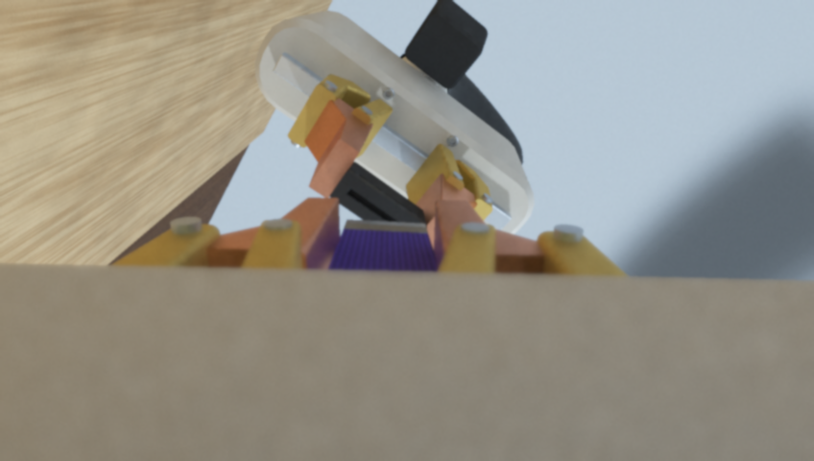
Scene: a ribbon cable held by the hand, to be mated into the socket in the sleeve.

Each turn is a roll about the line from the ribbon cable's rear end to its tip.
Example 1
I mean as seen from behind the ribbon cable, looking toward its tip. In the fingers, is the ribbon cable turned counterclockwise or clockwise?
Clockwise
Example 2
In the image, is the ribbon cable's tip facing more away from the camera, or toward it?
Away
